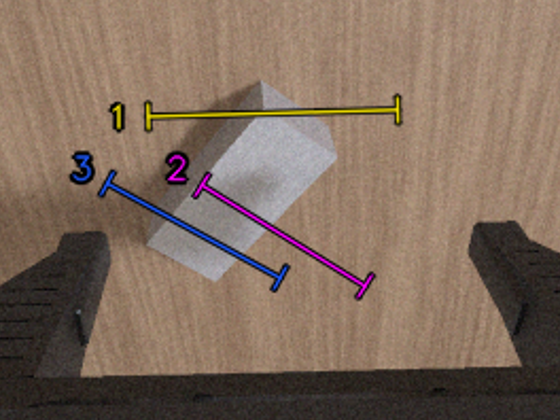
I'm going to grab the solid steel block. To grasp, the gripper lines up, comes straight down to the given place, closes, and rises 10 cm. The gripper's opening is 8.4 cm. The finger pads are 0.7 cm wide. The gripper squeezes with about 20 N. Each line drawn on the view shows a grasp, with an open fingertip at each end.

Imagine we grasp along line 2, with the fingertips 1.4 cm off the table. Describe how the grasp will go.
A finger hits the solid steel block on the way in.
